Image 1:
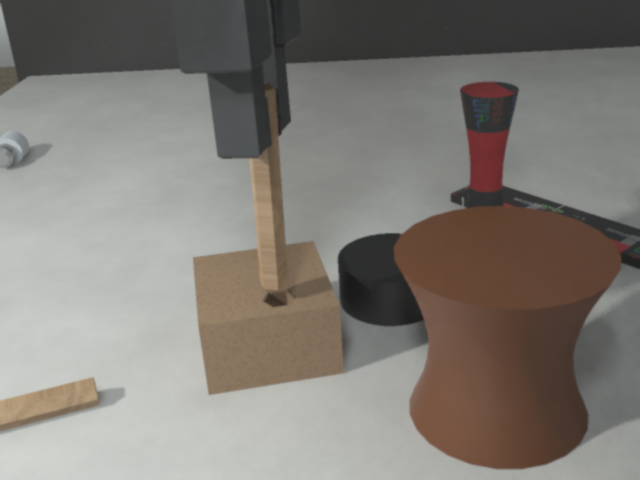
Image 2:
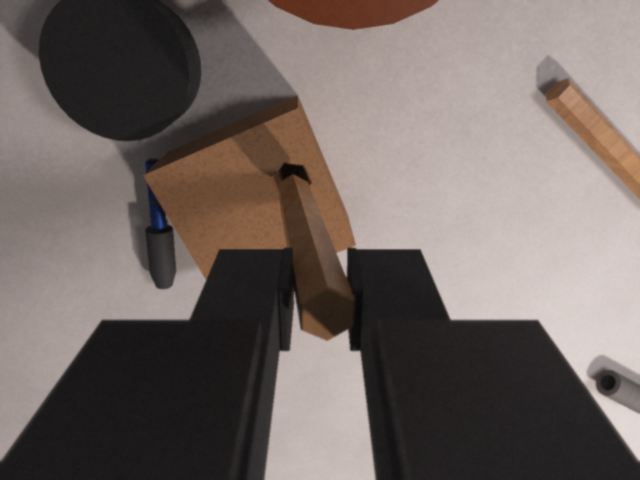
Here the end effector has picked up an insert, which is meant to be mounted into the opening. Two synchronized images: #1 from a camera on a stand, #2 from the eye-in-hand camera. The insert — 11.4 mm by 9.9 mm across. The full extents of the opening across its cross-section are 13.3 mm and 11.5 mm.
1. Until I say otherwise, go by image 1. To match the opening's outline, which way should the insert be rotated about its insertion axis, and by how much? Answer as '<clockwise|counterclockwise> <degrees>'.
counterclockwise 22
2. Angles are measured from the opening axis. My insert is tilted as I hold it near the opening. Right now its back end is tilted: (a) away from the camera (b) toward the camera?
b
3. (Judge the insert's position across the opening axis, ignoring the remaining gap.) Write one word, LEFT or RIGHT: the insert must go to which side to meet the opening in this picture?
RIGHT
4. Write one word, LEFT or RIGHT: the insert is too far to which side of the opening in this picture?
LEFT
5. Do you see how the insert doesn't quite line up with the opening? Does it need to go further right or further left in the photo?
It needs to go further right.
